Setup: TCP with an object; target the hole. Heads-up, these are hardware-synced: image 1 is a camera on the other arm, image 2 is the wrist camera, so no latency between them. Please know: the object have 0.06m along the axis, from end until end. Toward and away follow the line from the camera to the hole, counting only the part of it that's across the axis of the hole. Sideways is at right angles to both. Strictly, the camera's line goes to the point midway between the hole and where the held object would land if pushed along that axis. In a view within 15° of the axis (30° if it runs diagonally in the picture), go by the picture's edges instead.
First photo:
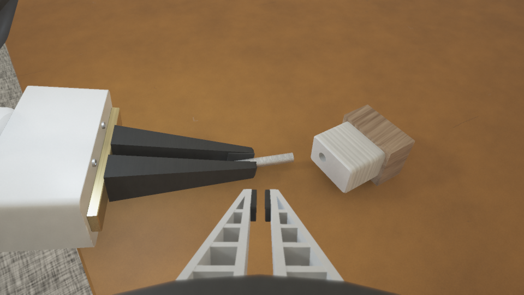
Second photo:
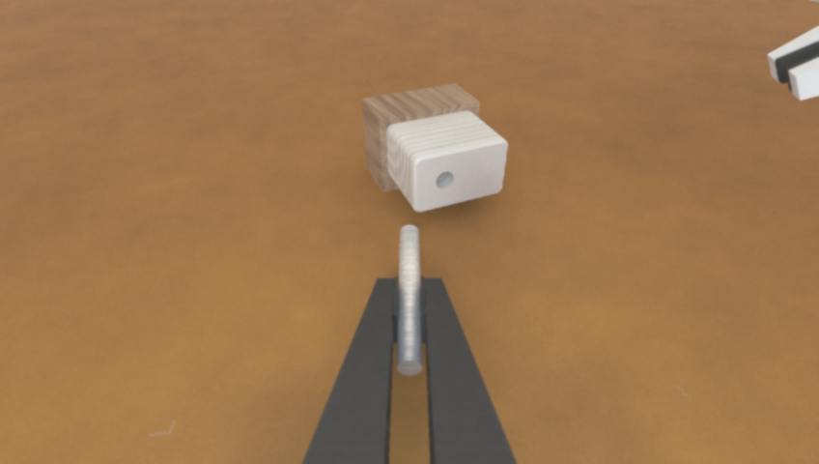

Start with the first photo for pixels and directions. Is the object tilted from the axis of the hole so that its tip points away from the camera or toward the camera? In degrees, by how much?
15° toward

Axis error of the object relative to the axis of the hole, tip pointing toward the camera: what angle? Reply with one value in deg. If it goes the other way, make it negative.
15

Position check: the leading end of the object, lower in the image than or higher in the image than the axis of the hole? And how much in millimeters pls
10 mm higher

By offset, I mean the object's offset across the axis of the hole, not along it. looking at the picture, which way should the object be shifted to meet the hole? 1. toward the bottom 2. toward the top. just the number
1

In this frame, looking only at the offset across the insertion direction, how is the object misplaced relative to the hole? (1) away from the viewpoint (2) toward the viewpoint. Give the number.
1

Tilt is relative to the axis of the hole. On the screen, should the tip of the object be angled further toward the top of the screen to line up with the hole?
Yes
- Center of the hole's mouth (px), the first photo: (322, 157)
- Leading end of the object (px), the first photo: (292, 157)
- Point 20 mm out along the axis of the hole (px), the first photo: (299, 168)
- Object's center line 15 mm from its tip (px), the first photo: (273, 160)
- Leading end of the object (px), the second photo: (409, 232)
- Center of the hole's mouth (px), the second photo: (444, 180)
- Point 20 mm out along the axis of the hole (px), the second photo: (468, 207)
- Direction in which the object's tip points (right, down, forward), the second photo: [0.00, -0.65, 0.76]
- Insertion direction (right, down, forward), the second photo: [-0.37, -0.57, 0.73]
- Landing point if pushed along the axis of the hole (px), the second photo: (398, 216)
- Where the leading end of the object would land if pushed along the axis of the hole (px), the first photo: (304, 151)
